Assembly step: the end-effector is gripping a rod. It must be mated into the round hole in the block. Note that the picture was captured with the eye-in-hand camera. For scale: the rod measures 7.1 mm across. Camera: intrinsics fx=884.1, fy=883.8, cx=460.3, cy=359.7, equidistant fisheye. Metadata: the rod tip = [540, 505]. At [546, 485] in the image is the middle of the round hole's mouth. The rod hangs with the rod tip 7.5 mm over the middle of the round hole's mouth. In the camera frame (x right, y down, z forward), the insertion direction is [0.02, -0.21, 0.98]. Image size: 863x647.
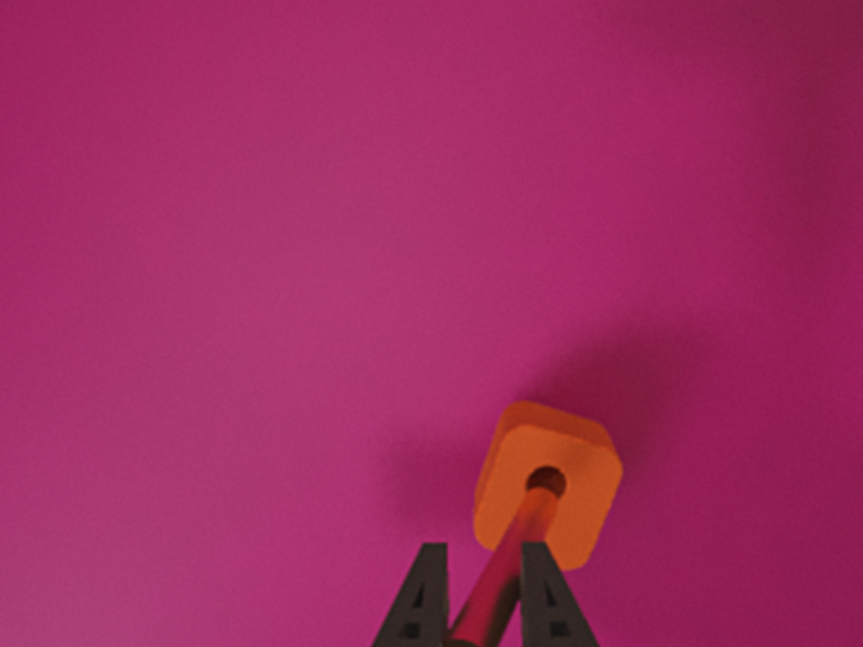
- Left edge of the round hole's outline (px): [526, 489]
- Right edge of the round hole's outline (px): [566, 481]
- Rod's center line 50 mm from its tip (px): [486, 614]
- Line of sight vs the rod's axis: 20.5°
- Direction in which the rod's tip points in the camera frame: [0.24, -0.16, 0.96]
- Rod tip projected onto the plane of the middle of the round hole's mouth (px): [538, 491]
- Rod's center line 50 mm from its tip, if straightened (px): [561, 633]
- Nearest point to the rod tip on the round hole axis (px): [549, 499]
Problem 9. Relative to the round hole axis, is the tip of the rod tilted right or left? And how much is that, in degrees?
Right, 11.7°
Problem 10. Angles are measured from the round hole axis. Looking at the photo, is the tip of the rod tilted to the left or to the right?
To the right.
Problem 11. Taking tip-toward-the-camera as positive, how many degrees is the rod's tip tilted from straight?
-5.3 degrees
